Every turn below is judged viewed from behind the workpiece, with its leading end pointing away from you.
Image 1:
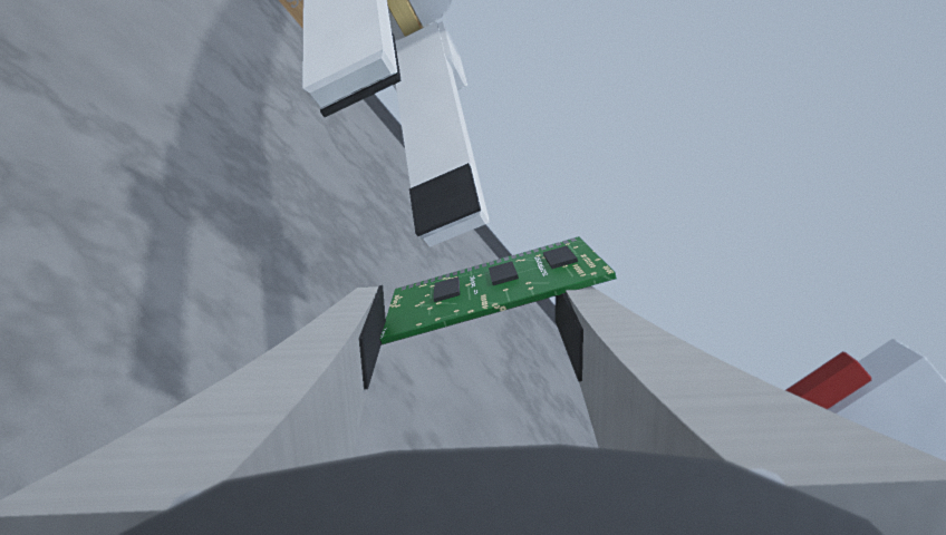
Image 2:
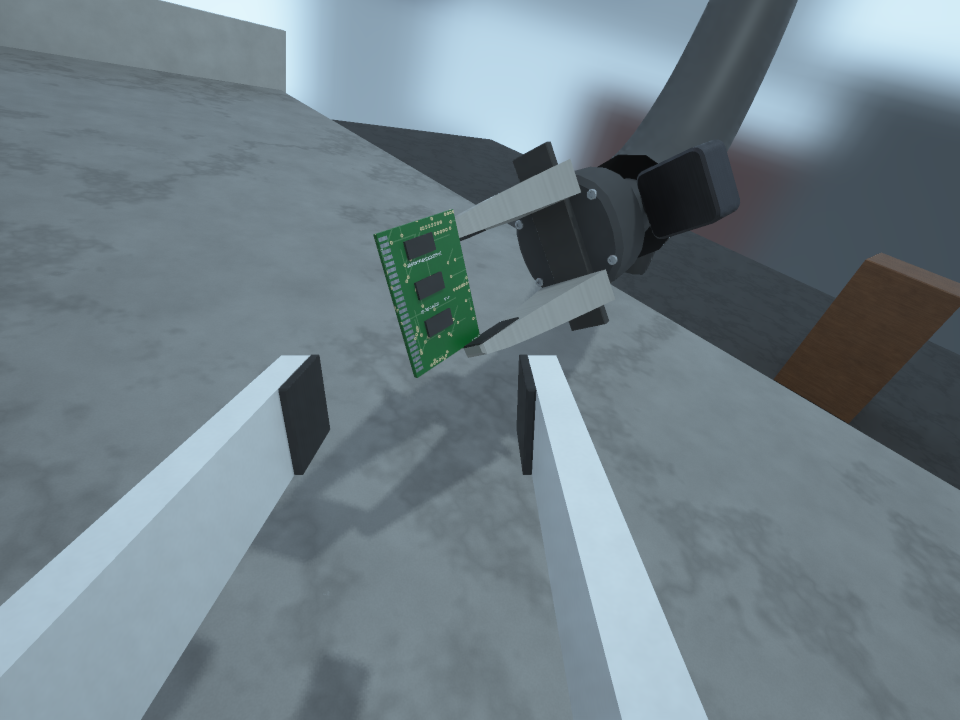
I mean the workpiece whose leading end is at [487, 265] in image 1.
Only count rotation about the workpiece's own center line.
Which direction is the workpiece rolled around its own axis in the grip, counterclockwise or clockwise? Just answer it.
Counterclockwise
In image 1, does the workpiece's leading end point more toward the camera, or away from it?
Away
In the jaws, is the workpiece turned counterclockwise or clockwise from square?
Counterclockwise
